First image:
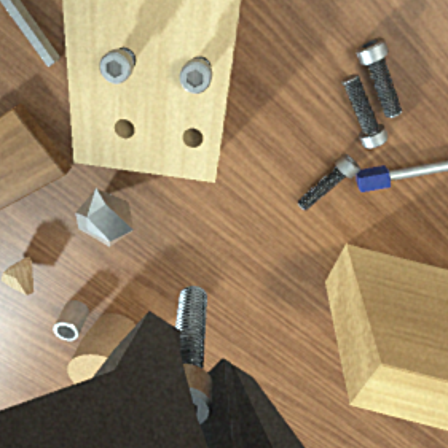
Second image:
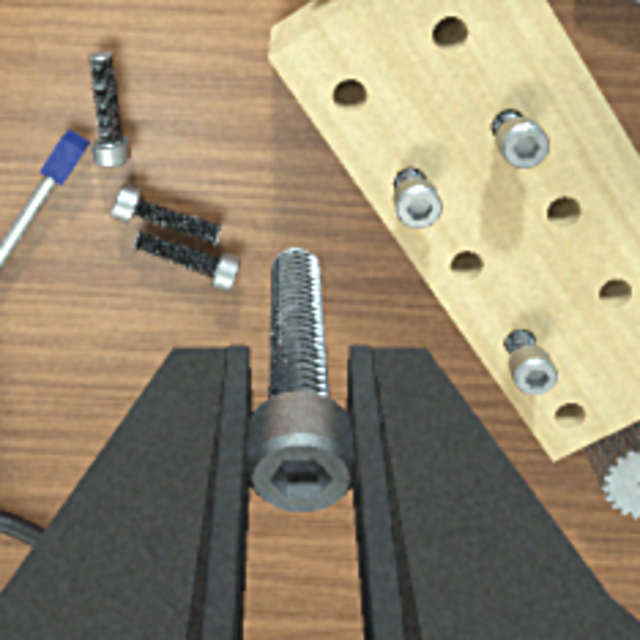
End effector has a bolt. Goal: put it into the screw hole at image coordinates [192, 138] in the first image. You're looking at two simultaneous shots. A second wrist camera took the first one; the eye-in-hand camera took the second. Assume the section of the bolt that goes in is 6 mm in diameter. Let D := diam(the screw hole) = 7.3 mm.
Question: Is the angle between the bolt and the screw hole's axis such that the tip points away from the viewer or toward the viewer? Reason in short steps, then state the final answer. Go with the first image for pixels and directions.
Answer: If it were straight, the bolt would be seen about 46° from end-on
It's seen about 40° from end-on
Its back end leans 46 - 40 = 6° toward the viewer, so its tip points away from the viewer
So: Away

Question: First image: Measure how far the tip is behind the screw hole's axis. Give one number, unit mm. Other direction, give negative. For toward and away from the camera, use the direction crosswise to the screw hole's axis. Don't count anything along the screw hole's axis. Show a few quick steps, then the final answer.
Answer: The first image: tip at [193, 295], screw hole at [192, 138]
The second image: tip at [295, 267], screw hole at [350, 95]
Let g be the gap along the axis, d the offset away from the first image's camera, and s the offset to the right in the first image
s ≈ 9.9 mm
In the first image it looks 32.2 mm out along the axis: 0.42 g + 0.9 d - 0.07 s = 32.2
In the second image it looks 18.5 mm out along the axis: 0.34 g - 0.92 d + 0.22 s = 18.5
Solving: g = 64.9 mm, d = 6.3 mm
So: 6.3

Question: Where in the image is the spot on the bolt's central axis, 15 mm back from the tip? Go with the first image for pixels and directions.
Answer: [188, 349]

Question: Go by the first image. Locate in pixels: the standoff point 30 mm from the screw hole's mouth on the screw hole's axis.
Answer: [179, 181]

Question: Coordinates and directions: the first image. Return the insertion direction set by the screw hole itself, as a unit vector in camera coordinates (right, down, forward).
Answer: [0.14, -0.52, 0.84]

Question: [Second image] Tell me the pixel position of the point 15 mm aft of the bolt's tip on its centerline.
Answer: [298, 365]

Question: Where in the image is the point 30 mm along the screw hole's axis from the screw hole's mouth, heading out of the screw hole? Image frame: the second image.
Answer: [364, 154]

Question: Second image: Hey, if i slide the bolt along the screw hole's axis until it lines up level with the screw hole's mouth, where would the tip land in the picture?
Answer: [293, 92]

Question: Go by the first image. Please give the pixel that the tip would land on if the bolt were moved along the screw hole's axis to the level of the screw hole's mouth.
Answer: [217, 160]

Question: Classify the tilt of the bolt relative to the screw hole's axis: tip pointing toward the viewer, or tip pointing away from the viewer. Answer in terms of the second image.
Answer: Toward

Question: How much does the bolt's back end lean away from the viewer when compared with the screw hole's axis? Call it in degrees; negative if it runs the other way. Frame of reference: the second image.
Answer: 7
